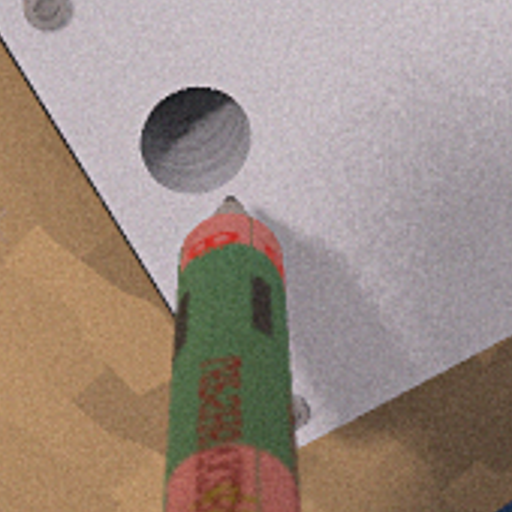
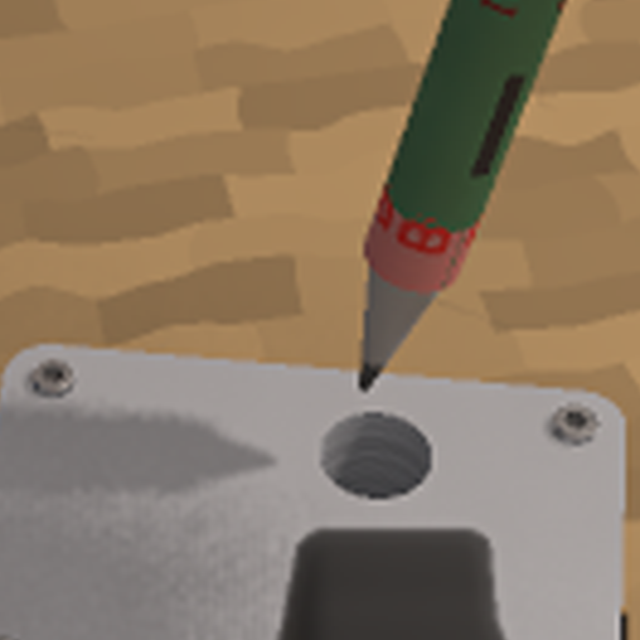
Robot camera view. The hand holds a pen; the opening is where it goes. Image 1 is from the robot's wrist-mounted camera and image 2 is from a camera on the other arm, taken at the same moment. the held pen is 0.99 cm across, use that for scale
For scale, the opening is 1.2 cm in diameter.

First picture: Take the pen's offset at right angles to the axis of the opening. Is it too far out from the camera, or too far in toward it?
Too far out from the camera, 1.9 mm.

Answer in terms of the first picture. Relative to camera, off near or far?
Far

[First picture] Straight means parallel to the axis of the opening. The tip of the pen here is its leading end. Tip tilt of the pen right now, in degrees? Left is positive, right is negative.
-7°

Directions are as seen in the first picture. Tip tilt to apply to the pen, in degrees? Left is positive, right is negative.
+7°

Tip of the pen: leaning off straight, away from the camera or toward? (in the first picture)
Away

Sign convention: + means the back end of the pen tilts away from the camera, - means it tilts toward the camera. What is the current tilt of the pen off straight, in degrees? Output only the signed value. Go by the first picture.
-10

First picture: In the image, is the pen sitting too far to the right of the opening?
Yes
